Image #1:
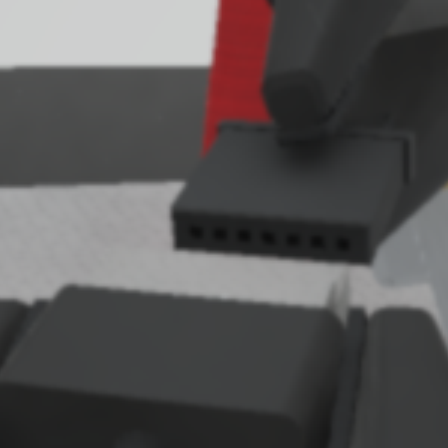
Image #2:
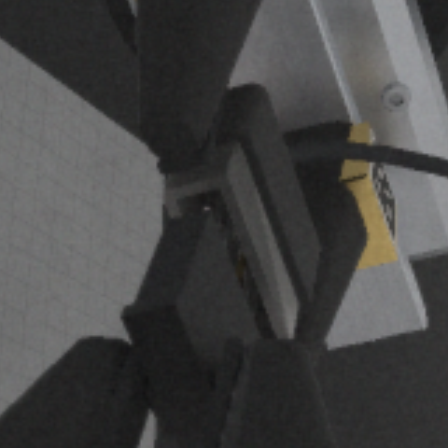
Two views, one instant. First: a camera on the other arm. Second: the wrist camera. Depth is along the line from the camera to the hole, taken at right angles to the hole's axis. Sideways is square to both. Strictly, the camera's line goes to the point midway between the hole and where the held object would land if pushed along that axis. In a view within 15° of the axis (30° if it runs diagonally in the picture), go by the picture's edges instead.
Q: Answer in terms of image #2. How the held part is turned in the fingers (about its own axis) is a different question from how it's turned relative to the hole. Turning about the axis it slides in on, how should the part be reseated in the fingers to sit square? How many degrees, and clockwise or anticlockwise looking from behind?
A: 15 degrees clockwise
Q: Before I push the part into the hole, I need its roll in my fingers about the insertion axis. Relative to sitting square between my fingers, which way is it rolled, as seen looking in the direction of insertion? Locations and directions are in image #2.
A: Counterclockwise
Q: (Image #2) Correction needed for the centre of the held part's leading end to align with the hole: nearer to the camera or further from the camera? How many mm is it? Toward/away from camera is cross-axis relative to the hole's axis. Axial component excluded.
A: 2 mm further
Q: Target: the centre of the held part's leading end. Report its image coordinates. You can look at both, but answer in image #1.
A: [268, 238]
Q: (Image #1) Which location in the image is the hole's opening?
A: [228, 292]
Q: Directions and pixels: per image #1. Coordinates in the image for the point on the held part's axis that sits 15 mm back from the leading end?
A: [304, 170]
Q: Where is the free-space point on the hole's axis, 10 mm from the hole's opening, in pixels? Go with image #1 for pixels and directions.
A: [255, 240]
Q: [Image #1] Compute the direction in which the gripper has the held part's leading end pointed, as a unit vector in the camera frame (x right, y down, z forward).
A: [-0.14, 0.49, -0.86]
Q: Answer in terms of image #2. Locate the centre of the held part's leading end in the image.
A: [221, 294]
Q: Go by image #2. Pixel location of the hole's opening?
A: [227, 272]
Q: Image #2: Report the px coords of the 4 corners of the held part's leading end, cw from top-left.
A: [167, 218], [211, 207], [273, 365], [231, 374]
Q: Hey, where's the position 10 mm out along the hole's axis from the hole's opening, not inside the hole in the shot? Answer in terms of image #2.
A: [214, 317]
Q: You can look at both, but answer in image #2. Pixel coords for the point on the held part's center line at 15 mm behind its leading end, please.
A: [199, 371]
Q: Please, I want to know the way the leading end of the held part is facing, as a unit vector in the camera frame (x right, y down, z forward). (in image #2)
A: [-0.01, -0.50, 0.87]
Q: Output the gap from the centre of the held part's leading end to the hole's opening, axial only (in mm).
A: 9
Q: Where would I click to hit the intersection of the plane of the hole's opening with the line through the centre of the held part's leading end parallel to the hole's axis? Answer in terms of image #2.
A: [232, 256]
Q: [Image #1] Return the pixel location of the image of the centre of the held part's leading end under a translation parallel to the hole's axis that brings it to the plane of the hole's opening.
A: [245, 282]
